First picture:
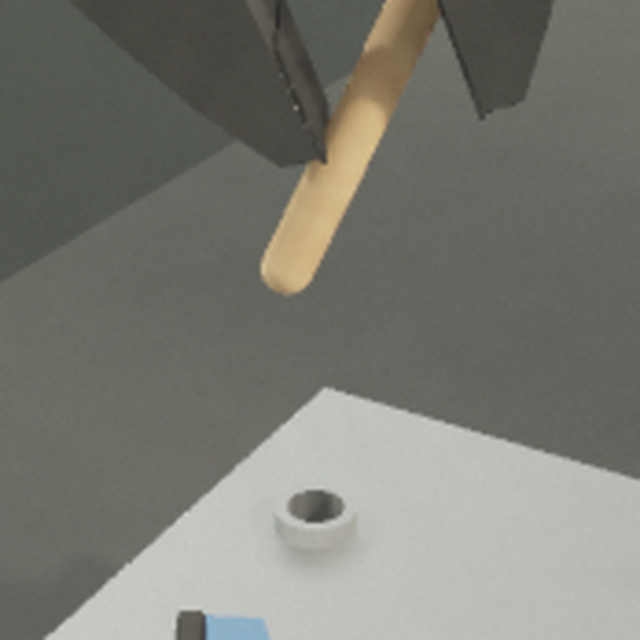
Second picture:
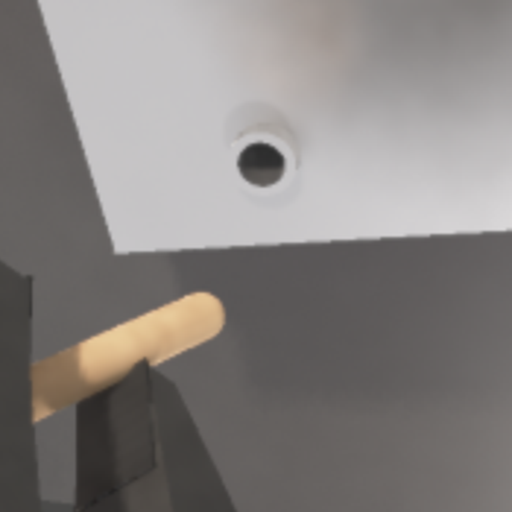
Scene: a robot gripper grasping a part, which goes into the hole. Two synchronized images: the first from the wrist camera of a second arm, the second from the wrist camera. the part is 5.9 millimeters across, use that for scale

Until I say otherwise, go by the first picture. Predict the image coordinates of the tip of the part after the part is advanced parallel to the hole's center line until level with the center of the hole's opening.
(279, 494)
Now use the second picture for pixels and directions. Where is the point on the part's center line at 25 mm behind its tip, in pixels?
(63, 379)
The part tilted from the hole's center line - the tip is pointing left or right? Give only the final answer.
right
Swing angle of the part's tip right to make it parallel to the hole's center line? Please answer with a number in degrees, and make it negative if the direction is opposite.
-30
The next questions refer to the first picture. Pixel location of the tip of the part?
(276, 290)
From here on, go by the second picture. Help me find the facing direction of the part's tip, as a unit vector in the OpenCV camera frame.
[0.77, -0.37, 0.53]
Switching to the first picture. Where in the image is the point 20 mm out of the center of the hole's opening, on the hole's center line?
(314, 362)
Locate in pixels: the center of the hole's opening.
(315, 506)
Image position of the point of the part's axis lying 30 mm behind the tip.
(393, 49)
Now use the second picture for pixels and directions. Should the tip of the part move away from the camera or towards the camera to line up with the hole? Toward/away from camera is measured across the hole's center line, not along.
towards
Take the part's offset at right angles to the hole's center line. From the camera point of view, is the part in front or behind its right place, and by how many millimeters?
Behind, 4.1 mm
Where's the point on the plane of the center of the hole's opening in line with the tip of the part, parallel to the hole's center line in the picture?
(267, 195)
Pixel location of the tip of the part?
(216, 309)
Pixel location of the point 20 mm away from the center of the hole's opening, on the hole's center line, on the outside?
(225, 240)
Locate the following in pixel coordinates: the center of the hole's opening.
(261, 164)
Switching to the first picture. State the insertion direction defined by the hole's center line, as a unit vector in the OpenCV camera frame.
[0.05, 0.85, 0.52]
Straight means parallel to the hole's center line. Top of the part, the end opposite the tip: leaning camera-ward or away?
Away
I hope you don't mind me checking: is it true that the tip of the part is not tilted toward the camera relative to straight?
No
